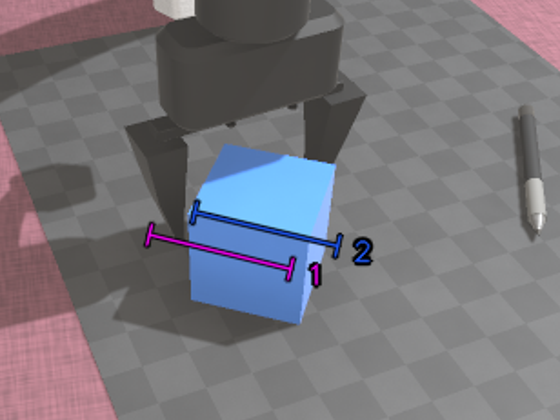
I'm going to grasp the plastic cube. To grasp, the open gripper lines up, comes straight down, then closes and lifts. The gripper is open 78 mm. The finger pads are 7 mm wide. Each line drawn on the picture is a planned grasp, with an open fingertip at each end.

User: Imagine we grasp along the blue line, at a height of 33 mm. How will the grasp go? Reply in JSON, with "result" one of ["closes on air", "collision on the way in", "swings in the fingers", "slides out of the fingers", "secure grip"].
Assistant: {"result": "secure grip"}
